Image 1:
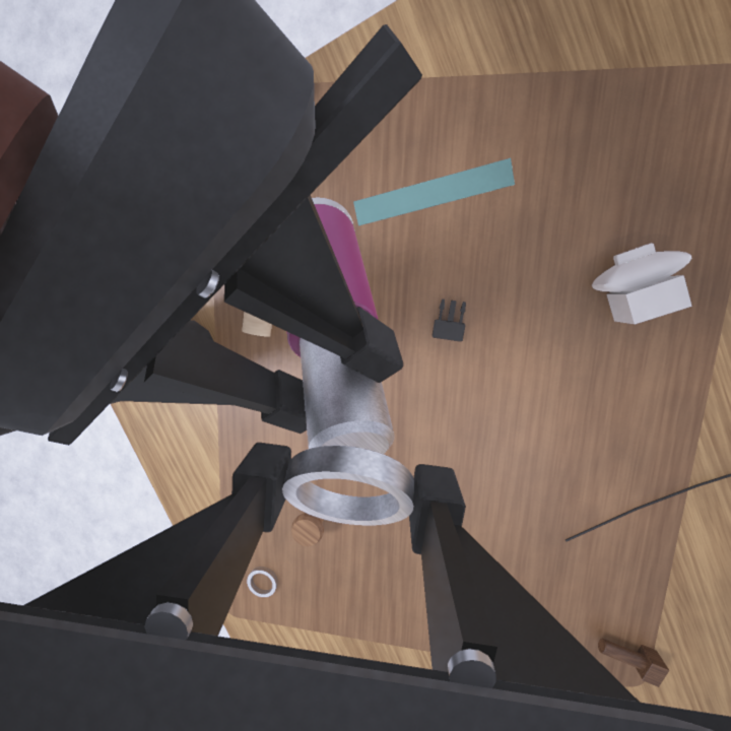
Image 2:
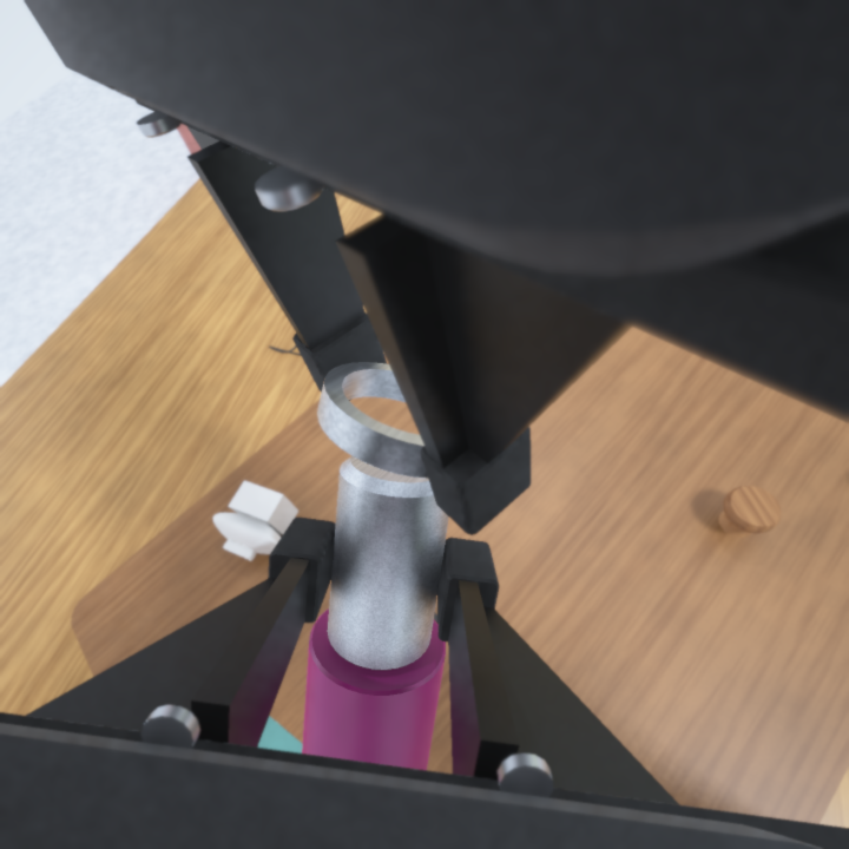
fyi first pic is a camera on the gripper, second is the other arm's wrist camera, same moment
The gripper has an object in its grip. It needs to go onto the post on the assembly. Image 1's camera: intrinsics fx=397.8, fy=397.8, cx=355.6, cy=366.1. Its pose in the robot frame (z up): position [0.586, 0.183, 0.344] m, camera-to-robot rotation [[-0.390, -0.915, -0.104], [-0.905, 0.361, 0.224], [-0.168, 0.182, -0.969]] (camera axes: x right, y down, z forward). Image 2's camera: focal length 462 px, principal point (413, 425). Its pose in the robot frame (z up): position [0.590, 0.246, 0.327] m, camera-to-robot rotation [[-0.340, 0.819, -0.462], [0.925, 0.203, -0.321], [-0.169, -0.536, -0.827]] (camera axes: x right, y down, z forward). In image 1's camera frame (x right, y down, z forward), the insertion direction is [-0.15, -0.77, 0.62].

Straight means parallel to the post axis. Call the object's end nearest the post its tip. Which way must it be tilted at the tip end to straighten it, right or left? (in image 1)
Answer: left
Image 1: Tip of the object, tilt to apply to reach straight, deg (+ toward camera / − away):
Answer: 1.9°
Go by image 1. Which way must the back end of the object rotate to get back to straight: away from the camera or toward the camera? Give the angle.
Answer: Away from the camera, 1.9°
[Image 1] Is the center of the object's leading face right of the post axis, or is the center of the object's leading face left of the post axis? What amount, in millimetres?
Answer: 2 mm left
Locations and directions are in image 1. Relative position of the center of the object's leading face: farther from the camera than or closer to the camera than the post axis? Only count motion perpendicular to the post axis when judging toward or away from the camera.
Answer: Closer
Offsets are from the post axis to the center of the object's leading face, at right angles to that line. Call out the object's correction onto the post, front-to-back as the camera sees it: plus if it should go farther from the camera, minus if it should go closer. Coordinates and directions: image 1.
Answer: +3 mm
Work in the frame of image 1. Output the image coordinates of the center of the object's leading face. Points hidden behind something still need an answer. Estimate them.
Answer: (350, 476)
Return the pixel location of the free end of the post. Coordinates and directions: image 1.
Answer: (353, 450)
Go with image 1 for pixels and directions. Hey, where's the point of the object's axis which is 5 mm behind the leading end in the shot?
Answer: (348, 496)
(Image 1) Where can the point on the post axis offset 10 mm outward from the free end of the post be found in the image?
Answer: (359, 487)
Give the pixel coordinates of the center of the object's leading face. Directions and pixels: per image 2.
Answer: (398, 428)
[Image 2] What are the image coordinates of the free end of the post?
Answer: (398, 463)
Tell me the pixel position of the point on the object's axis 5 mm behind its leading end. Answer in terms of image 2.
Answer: (406, 405)
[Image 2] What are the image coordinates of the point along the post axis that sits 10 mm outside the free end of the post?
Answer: (403, 415)
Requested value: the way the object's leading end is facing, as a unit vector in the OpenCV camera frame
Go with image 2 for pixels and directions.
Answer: [-0.29, 0.84, 0.45]
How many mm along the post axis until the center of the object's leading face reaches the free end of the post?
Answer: 8 mm
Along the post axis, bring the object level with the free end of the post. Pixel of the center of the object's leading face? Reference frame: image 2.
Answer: (394, 468)
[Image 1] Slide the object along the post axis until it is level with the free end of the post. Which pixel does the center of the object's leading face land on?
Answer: (346, 446)
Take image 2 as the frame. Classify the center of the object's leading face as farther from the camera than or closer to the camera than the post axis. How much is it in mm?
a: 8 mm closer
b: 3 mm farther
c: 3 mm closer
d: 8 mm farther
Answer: c
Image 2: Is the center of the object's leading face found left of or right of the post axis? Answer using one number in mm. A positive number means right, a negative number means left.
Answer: -1
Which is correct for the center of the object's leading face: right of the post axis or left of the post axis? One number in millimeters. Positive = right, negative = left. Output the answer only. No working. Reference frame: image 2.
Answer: -1
